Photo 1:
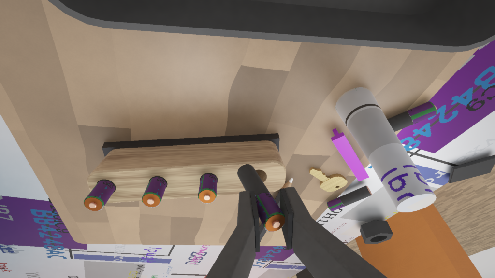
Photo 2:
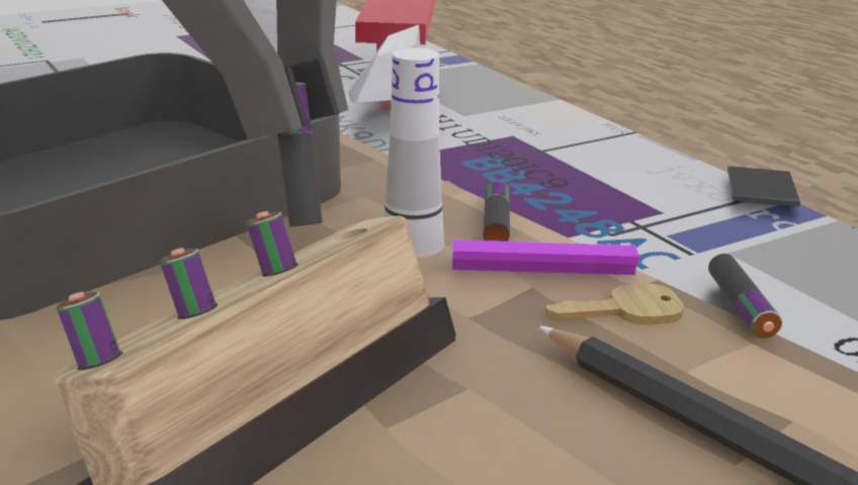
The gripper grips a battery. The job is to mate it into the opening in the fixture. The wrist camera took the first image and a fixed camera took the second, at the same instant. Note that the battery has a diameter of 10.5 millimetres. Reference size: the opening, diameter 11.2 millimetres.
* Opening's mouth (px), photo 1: (258, 177)
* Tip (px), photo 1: (245, 171)
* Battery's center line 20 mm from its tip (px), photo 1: (257, 191)
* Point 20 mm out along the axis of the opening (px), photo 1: (262, 197)
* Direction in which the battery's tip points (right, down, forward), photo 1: [-0.31, -0.41, 0.86]
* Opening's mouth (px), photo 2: (350, 234)
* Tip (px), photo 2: (306, 225)
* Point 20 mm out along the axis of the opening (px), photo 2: (331, 173)
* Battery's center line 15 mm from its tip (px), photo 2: (300, 177)
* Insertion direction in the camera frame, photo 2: [0.26, 0.94, 0.22]
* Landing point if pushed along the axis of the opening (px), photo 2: (312, 245)
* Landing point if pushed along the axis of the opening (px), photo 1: (244, 165)

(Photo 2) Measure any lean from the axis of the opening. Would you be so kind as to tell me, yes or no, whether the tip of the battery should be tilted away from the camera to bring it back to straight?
Yes

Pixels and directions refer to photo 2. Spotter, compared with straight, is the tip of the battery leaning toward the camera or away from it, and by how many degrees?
Toward the camera, 9°

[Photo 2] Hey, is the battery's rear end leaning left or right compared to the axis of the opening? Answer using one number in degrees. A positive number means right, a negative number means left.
10

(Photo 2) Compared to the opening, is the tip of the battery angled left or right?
Left.

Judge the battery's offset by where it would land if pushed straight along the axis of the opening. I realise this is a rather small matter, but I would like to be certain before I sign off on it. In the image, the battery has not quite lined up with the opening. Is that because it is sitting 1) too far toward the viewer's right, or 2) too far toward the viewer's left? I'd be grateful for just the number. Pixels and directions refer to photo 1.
2

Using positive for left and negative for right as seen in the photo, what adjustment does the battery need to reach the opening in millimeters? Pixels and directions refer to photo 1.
-7.0 mm

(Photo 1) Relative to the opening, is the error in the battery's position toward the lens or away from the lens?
Toward the lens

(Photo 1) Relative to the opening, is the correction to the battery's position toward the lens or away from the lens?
Away from the lens
